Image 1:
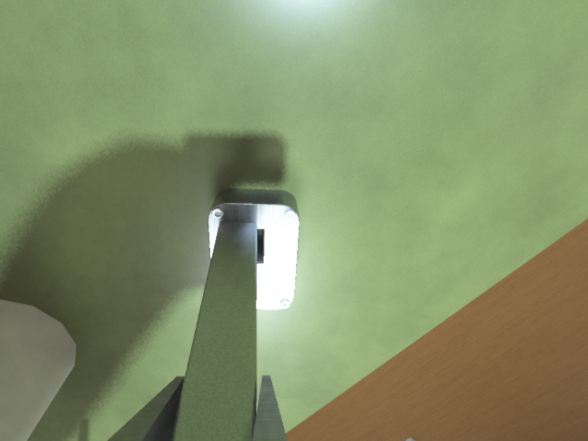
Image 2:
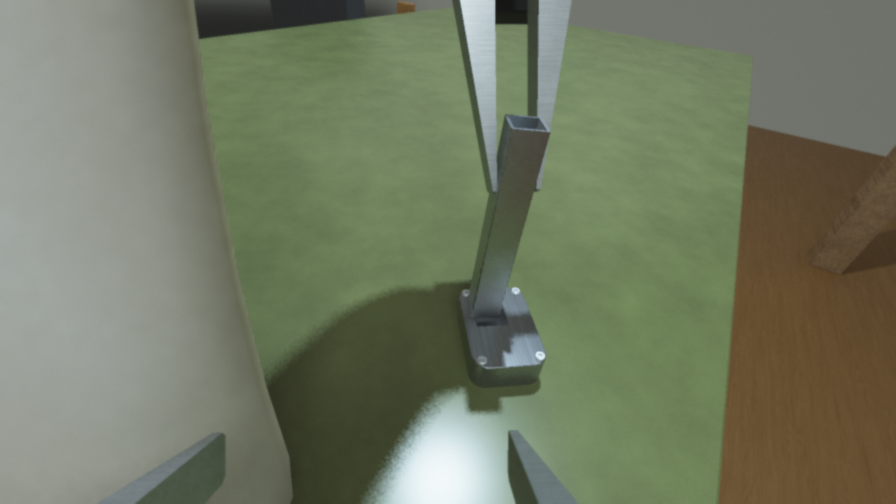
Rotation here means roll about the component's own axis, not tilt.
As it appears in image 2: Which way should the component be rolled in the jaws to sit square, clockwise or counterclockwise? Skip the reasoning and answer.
counterclockwise

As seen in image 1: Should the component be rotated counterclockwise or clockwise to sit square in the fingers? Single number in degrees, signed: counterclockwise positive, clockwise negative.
7.0

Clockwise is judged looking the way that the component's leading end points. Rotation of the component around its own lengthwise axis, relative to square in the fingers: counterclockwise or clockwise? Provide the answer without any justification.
clockwise

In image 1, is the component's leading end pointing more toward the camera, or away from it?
away
